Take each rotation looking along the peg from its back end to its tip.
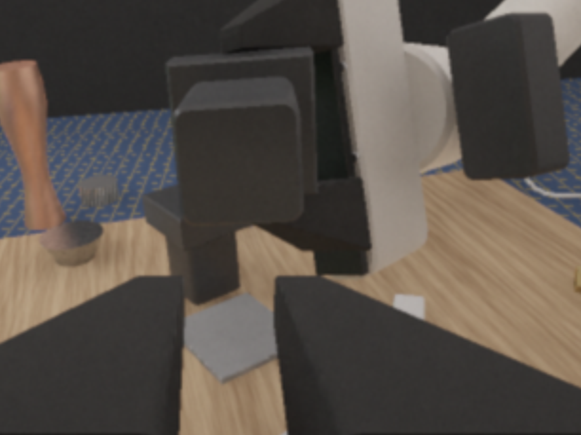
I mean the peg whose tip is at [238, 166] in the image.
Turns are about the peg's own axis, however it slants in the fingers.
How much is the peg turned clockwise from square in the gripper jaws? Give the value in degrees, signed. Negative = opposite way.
-5
